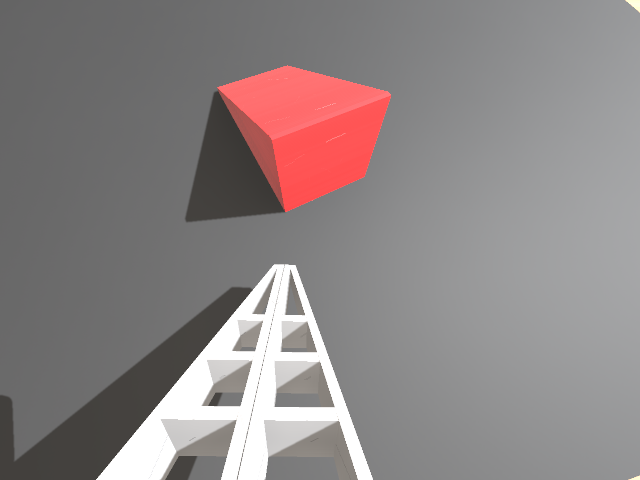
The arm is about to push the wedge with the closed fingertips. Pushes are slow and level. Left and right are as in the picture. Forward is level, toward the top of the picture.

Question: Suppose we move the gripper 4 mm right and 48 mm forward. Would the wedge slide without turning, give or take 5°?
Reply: Yes.
